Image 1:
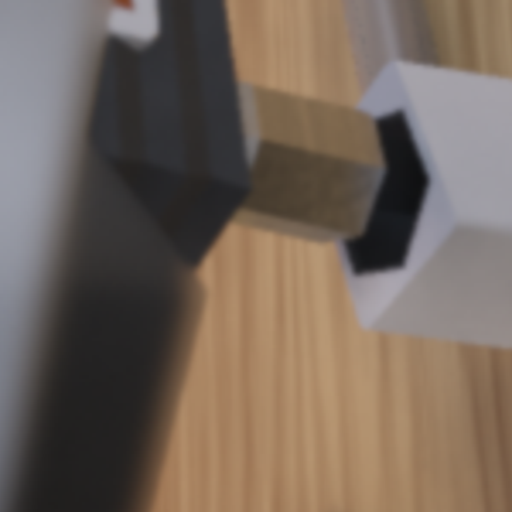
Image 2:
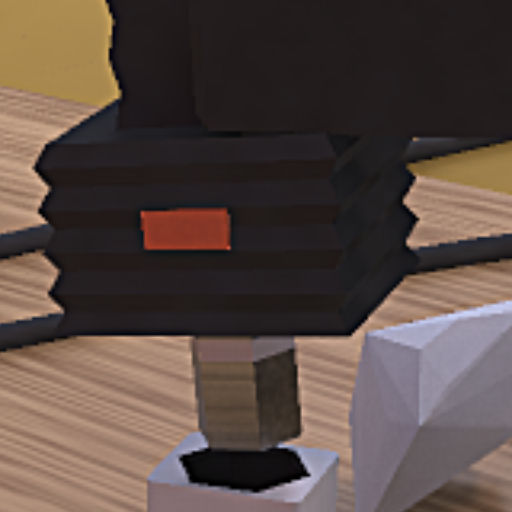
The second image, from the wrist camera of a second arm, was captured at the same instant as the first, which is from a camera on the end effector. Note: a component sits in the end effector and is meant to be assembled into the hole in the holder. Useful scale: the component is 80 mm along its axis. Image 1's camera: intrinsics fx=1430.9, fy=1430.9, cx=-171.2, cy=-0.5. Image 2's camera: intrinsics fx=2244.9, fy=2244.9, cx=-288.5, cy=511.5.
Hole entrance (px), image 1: x=378, y=193
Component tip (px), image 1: x=350, y=180
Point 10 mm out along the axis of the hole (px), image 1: x=279, y=179
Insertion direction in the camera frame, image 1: [0.98, 0.15, 0.15]
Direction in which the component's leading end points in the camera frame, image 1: [0.97, 0.23, 0.06]
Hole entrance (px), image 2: x=243, y=466
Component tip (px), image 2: x=250, y=434
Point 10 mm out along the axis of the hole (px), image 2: x=245, y=392
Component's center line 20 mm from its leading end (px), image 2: x=236, y=283
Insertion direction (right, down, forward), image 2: [0.07, 0.91, 0.40]
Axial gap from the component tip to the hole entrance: 3.7 mm
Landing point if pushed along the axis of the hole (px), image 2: x=249, y=461
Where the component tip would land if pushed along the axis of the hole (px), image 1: x=387, y=185

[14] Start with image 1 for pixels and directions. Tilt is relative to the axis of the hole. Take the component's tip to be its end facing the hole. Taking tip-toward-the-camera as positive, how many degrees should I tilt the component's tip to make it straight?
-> -4 degrees

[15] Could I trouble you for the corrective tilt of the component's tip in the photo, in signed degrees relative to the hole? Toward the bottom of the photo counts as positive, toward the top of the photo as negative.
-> -5°

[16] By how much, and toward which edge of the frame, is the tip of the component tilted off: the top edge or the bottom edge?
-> 5° toward the bottom edge

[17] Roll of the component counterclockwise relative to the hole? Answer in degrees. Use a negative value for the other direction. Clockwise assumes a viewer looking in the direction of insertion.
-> 0

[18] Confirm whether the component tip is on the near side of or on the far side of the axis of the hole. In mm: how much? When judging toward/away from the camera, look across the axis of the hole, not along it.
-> 1.4 mm to the near side

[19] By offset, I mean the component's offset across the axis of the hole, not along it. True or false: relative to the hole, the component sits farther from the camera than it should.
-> False

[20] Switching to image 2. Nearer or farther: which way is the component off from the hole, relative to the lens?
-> Farther

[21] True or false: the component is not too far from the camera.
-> False
